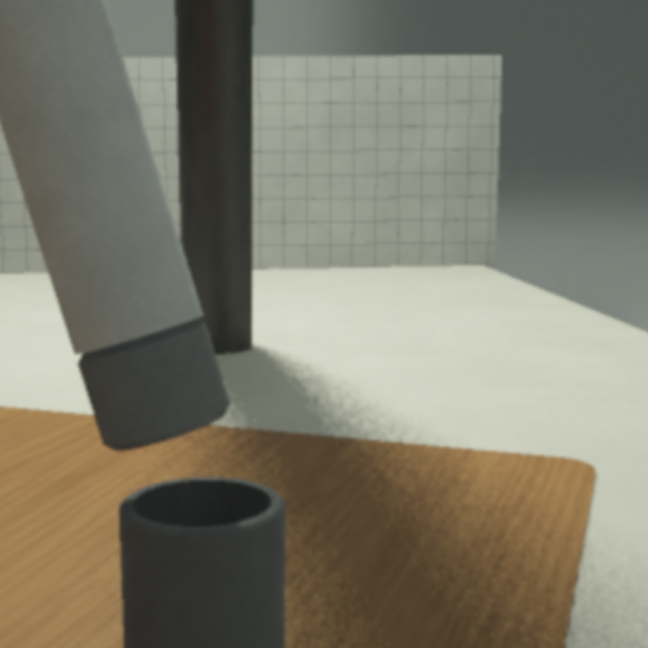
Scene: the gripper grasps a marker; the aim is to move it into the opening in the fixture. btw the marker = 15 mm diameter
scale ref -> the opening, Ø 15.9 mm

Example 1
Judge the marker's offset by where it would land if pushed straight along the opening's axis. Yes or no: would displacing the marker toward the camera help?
Yes
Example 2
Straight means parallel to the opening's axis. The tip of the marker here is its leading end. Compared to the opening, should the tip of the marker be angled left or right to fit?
Left.
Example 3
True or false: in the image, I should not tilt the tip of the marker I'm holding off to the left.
False
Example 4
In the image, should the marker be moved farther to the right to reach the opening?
Yes
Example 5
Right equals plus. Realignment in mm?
3 mm
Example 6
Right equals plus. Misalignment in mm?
-3 mm
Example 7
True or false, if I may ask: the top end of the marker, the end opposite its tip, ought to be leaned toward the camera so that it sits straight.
True
